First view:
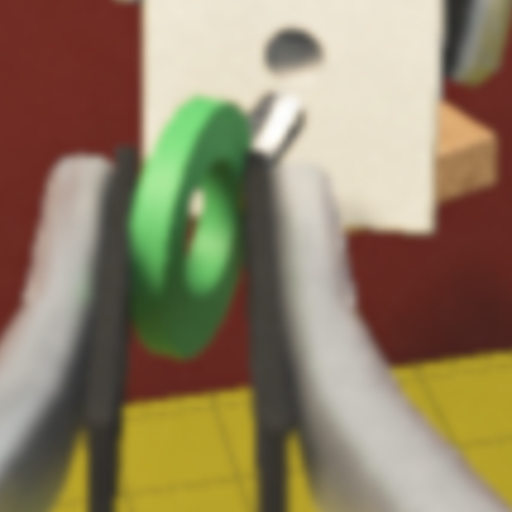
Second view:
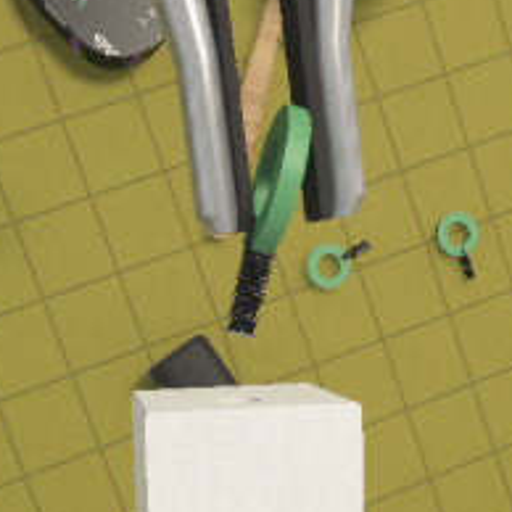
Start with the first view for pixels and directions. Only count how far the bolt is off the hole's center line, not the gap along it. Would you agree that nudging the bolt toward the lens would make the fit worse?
No
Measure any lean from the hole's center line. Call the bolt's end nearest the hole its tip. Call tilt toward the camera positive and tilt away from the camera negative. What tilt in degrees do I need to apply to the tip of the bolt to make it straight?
-3°
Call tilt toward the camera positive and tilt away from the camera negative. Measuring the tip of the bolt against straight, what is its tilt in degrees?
+3°
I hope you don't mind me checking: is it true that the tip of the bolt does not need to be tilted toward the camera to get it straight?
Yes
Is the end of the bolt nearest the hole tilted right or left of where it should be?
right
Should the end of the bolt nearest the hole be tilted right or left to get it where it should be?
left
